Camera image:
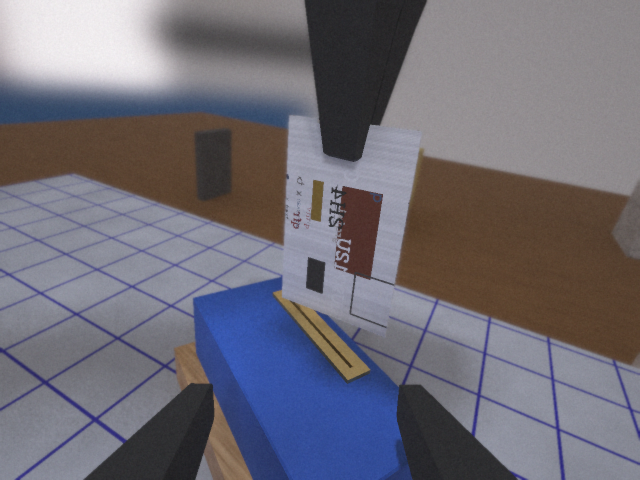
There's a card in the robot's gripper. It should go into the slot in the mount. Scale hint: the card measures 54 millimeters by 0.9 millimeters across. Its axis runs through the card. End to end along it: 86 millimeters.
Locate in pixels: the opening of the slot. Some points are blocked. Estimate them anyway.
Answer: (315, 326)
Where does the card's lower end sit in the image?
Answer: (330, 315)
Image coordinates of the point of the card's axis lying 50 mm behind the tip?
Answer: (340, 214)
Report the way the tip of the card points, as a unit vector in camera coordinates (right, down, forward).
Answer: [-0.08, 0.92, 0.39]
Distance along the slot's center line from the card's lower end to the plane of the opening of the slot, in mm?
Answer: 3 mm
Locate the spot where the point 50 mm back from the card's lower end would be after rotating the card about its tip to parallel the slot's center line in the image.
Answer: (344, 216)
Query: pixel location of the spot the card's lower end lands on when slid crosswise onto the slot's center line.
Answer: (316, 320)
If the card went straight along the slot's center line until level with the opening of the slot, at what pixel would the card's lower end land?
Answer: (329, 321)
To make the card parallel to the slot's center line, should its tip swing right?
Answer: No
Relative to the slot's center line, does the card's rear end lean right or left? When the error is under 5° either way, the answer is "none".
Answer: none
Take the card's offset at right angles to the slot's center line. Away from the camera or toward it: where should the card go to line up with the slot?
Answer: Toward it
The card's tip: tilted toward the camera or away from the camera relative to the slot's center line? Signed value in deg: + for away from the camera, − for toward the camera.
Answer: -2
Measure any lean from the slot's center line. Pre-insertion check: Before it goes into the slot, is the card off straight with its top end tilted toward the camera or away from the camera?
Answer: Its top end is tilted 2° away from the camera.
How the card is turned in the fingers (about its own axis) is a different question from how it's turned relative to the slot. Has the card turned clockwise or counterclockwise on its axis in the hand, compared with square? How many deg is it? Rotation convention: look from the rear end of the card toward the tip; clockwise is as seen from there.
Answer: Counterclockwise, 1°
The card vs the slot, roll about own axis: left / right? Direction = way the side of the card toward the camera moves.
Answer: Right
